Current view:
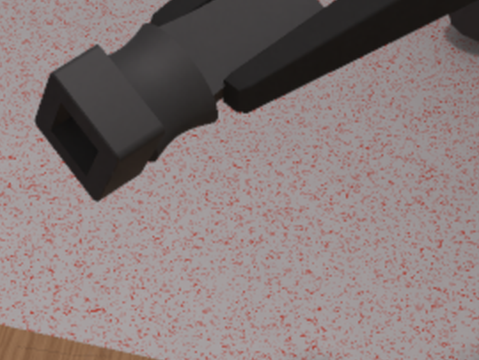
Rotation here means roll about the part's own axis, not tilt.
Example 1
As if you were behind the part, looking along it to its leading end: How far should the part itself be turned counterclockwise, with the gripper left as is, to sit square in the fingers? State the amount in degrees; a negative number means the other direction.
-23
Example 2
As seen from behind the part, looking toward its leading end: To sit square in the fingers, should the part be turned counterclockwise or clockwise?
Clockwise
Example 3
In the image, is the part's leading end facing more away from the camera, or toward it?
Toward
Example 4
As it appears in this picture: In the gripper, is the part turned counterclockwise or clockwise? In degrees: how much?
Clockwise, 23°
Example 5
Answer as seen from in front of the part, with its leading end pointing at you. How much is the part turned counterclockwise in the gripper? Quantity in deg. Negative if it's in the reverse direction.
-23
